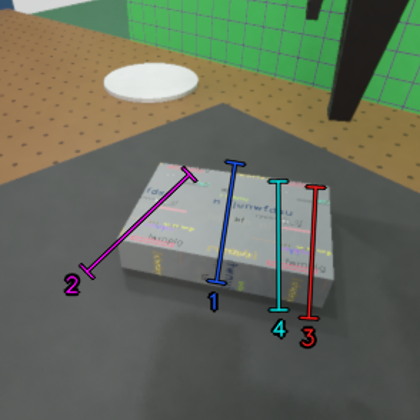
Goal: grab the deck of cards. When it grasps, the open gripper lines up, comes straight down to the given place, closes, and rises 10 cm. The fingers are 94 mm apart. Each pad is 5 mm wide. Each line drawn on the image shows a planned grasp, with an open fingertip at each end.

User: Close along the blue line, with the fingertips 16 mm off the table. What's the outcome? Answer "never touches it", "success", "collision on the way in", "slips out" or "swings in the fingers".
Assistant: success
